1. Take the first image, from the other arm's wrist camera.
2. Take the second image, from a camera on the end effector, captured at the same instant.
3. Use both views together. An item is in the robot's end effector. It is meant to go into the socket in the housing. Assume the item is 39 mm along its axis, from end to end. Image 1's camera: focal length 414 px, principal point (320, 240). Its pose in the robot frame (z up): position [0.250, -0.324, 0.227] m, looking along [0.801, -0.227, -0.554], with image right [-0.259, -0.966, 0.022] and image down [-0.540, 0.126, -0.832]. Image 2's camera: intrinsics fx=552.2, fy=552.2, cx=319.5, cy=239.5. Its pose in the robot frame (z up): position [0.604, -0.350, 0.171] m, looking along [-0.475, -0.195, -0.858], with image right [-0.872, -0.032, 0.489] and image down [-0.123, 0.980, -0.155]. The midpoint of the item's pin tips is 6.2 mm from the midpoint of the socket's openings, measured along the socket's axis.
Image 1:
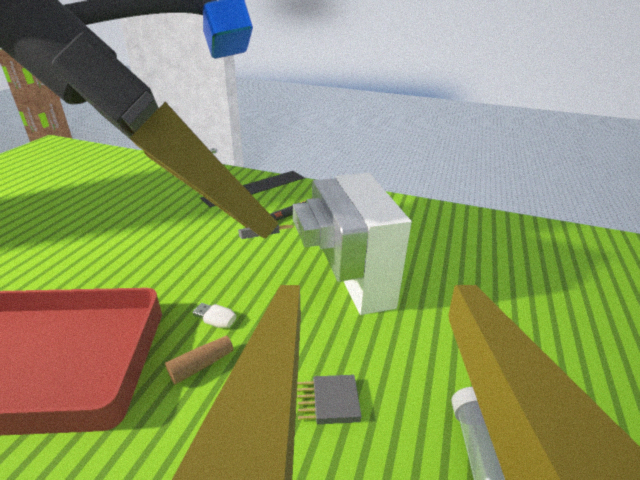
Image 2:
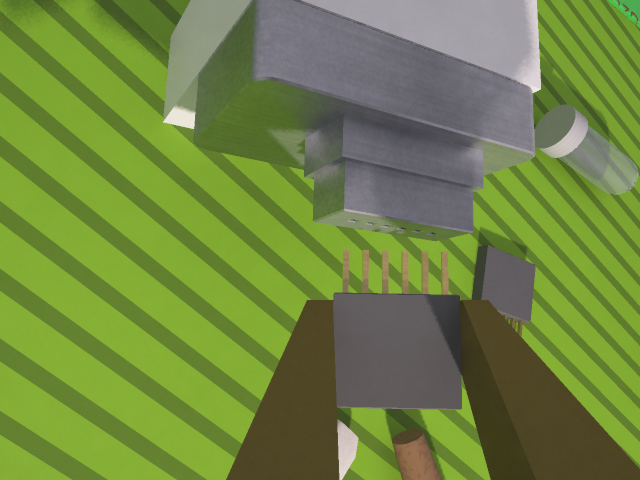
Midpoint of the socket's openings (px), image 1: (298, 225)
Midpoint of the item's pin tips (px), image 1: (290, 225)
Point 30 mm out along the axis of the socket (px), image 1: (259, 229)
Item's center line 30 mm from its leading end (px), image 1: (251, 232)
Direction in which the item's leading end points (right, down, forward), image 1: [0.96, -0.17, 0.24]
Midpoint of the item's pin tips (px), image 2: (395, 250)
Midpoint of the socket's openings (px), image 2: (394, 227)
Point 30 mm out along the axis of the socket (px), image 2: (394, 344)
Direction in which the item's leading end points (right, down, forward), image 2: [0.02, -0.99, 0.15]
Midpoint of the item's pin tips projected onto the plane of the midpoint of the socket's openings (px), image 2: (395, 227)
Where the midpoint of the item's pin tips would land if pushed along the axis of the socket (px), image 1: (298, 225)

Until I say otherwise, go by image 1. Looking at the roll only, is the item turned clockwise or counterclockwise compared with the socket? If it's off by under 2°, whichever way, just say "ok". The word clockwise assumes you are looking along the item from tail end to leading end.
Counterclockwise

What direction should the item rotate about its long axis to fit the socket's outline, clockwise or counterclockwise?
Clockwise

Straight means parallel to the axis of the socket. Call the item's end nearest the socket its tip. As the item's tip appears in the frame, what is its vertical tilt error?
Tip tilted up

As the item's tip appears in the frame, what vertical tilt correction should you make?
Tip tilted down

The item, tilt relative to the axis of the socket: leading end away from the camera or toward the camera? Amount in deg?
Away, 1°

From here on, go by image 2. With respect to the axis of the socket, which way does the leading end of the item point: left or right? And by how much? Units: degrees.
0°
